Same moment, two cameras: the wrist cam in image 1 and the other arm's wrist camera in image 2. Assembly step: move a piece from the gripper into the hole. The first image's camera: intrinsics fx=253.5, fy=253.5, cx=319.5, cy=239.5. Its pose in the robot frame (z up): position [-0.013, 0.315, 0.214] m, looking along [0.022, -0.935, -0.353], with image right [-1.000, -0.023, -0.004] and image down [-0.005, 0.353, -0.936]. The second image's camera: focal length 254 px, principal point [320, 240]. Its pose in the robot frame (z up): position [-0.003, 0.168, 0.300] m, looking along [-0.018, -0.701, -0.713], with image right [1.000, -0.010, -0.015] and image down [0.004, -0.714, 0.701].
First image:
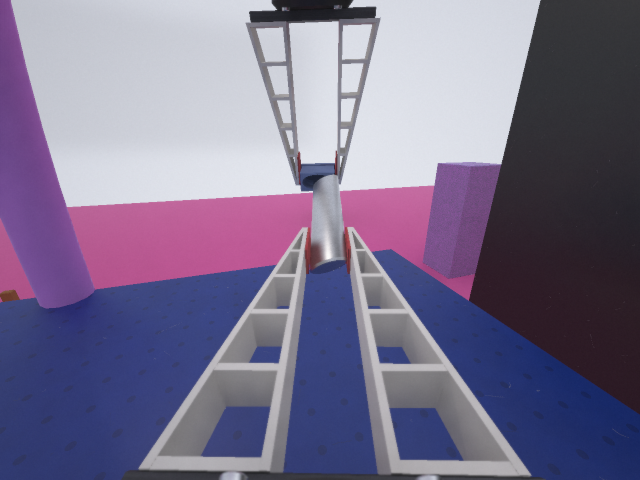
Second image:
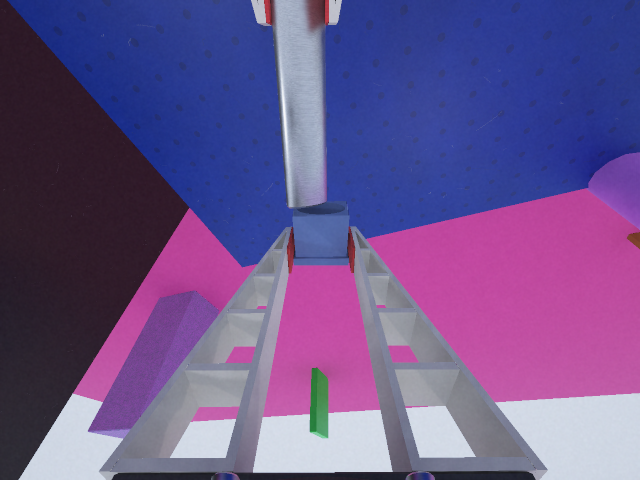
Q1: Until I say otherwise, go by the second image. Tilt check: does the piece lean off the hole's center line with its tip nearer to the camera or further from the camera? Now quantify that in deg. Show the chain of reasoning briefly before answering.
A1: If it were straight, the piece would be seen about 61° from end-on
It's seen about 73° from end-on
Its back end leans 73 - 61 = 12° further from the camera, so its tip points nearer to the camera
So: Nearer, 12 degrees
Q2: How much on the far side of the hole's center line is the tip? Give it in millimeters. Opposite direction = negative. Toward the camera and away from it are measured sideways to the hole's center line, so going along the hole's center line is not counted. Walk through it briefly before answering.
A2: The second image: tip at [307, 205], hole at [320, 208]
The first image: tip at [325, 181], hole at [317, 182]
Let g be the gap along the axis, d the offset away from the second image's camera, and s the offset to the right in the second image
s ≈ -7.5 mm
In the second image it looks 1.7 mm out along the axis: 0.87 g + 0.5 d + 0.01 s = 1.7
In the first image it looks -1.5 mm out along the axis: 0.26 g + 0.95 d + 0.17 s = -1.5
Solving: g = 2.6 mm, d = -0.9 mm
So: -0.9
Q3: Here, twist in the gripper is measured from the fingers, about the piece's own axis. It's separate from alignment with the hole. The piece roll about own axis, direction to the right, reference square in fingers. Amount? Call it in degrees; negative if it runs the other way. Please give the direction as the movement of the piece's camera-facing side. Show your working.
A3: Across its tip, its midline runs from [289, 208] to [324, 202]
Square in the fingers, that would run from [288, 205] to [326, 204]
So it's rolled about 26° to the right
So: +26
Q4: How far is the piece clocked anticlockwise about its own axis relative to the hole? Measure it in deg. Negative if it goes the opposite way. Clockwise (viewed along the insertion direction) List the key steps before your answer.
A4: Across its tip, its midline runs from [289, 208] to [324, 202]
Matched to the hole, that would run from [288, 205] to [326, 204]
So it's rolled about 26° anticlockwise
So: +26
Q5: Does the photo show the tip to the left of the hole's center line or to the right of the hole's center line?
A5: Left
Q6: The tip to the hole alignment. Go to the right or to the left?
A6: Right
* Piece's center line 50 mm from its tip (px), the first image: [326, 212]
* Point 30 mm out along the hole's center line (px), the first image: [316, 191]
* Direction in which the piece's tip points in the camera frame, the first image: [0.00, -0.64, 0.76]
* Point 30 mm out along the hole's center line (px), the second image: [320, 156]
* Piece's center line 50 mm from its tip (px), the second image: [303, 106]
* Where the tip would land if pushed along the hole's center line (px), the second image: [307, 209]
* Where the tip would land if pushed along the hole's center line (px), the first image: [325, 180]
